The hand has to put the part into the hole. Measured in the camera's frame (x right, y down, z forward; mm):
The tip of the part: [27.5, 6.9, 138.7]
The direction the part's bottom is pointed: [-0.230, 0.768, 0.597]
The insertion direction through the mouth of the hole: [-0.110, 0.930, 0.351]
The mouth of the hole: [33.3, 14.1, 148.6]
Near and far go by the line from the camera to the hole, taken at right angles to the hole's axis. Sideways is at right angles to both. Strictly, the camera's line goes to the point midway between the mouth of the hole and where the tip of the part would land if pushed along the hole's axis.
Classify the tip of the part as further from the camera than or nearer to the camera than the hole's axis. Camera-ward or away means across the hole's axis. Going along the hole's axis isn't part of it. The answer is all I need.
Nearer
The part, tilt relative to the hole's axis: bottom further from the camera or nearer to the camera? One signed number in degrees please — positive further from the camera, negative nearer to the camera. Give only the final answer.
+14
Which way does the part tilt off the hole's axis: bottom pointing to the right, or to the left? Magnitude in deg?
Left, 12 deg
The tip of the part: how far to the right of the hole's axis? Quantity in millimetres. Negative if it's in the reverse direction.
-4.8
